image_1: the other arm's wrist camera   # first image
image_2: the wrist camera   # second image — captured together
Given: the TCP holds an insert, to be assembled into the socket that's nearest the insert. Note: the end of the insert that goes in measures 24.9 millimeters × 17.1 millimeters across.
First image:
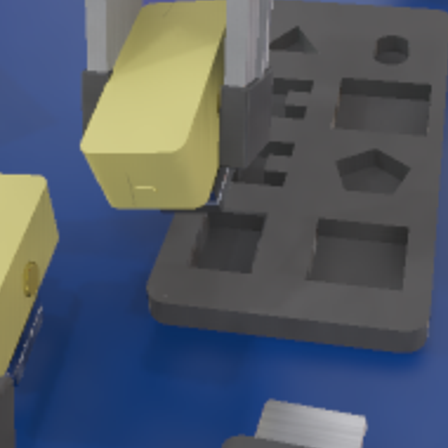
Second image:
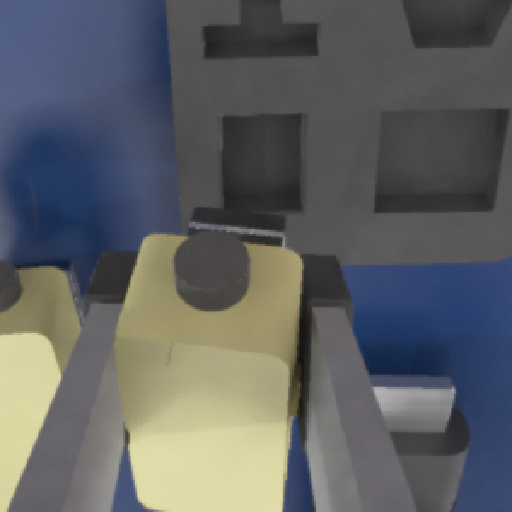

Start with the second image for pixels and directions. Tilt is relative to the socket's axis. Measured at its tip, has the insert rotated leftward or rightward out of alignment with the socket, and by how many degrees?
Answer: Rightward, 9°
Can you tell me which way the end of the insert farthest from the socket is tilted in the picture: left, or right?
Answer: Left
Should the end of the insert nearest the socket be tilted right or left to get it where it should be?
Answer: left
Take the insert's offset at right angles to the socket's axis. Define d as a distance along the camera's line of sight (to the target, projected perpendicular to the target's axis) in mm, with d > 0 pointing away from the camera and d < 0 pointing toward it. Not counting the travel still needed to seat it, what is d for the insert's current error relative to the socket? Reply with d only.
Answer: 3.5
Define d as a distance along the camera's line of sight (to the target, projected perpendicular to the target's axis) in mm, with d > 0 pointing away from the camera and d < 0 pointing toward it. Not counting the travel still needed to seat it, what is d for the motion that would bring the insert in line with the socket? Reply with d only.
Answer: -3.5
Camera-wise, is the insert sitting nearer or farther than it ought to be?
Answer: farther
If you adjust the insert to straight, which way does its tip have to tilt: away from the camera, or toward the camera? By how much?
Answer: Away from the camera, 10 degrees
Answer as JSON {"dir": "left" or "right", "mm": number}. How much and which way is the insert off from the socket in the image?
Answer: {"dir": "left", "mm": 5.0}
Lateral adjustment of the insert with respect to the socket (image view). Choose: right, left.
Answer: Right
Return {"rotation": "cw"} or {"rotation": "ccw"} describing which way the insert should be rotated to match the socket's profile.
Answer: {"rotation": "ccw"}
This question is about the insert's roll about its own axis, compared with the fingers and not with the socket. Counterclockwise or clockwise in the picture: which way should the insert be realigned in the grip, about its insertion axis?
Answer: clockwise
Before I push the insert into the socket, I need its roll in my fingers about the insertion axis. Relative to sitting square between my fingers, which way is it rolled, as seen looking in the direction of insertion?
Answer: Counterclockwise
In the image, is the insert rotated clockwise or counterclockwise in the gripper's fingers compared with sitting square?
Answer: counterclockwise
